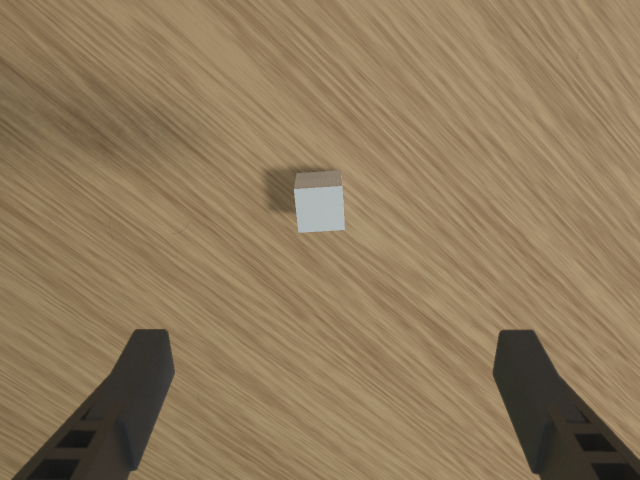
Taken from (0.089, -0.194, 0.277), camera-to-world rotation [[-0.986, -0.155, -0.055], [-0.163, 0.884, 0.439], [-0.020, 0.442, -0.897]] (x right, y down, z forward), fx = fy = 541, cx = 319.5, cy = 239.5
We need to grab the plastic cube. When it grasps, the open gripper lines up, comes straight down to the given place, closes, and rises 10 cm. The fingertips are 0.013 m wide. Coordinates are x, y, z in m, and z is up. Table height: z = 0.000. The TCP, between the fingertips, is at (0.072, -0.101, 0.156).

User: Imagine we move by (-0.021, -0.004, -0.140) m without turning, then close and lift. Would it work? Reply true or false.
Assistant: false

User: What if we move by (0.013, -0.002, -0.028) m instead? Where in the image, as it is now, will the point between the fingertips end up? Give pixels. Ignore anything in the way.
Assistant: (294, 287)

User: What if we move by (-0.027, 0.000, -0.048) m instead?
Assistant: (407, 279)
